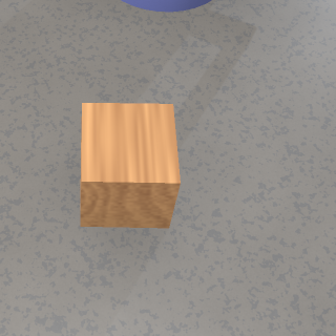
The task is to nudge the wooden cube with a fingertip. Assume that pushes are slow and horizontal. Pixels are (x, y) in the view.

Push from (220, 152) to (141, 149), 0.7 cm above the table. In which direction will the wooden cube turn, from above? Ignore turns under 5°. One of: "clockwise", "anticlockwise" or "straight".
anticlockwise
